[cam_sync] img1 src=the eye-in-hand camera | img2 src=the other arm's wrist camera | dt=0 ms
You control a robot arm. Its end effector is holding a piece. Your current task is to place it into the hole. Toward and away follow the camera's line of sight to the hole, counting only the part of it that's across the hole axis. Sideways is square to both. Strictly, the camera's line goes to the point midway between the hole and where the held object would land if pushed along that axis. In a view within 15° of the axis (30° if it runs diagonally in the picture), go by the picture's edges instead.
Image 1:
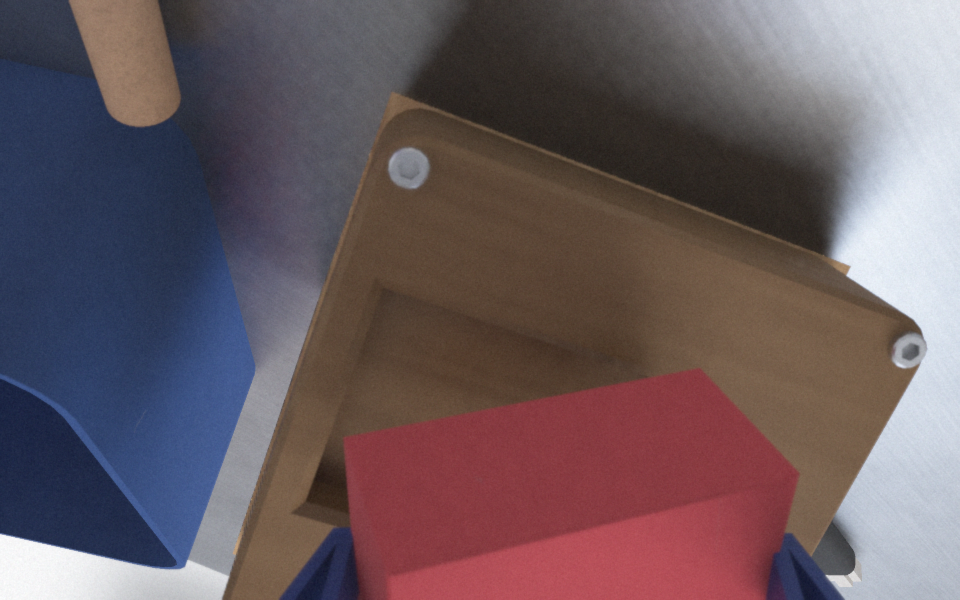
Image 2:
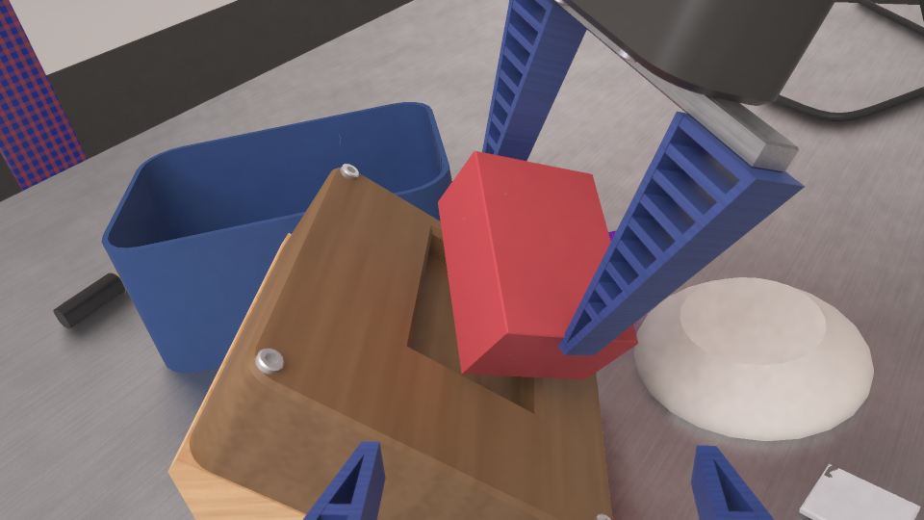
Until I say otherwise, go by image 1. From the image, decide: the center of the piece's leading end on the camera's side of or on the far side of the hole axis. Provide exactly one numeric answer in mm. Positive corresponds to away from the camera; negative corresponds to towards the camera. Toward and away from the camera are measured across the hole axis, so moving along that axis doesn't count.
1.5
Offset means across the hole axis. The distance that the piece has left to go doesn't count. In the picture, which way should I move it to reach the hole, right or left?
left
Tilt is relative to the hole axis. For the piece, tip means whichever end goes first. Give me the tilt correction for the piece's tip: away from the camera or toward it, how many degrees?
Away from the camera, 14.0°
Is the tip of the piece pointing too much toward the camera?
Yes
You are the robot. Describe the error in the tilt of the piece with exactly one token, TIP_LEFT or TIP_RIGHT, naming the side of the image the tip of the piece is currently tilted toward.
TIP_LEFT
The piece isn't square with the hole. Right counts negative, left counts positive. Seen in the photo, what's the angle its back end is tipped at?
-12.2°
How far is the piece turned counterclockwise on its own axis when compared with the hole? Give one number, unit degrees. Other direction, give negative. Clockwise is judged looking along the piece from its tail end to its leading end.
22.6
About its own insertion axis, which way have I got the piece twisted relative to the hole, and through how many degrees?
Counterclockwise, through 22.6 degrees.
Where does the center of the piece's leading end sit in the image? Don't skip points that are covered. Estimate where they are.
(526, 501)
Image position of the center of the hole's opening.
(502, 453)
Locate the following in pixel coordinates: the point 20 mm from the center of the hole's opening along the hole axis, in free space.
(513, 513)
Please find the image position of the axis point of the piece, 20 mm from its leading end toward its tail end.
(574, 591)
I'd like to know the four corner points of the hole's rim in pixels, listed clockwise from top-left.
(383, 290), (702, 398), (605, 593), (303, 507)
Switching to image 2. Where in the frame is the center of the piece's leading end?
(509, 289)
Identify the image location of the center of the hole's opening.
(482, 313)
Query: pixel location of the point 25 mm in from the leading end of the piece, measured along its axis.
(550, 248)
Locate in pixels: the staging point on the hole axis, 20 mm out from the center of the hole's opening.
(519, 273)
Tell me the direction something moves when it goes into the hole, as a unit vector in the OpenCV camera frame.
[-0.56, 0.66, 0.50]
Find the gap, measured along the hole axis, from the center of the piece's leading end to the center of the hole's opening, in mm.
14.8 mm
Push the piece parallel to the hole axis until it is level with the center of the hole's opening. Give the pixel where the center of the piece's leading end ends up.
(482, 319)
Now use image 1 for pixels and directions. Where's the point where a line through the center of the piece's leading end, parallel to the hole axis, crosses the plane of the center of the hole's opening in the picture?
(516, 457)
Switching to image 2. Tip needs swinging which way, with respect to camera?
Toward the camera.
